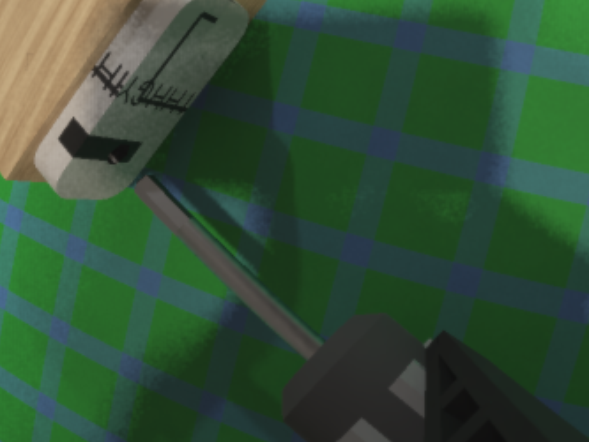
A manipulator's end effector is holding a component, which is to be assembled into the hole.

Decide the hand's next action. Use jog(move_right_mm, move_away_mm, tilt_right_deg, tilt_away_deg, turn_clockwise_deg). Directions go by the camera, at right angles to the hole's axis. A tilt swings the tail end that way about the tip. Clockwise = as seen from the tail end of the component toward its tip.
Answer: jog(0.1, 0.3, -1, -2, 0)
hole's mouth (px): (118, 154)
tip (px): (142, 182)
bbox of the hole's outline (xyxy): [107, 144, 129, 164]
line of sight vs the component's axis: 67°
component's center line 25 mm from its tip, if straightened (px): (255, 299)
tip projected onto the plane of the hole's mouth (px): (117, 154)
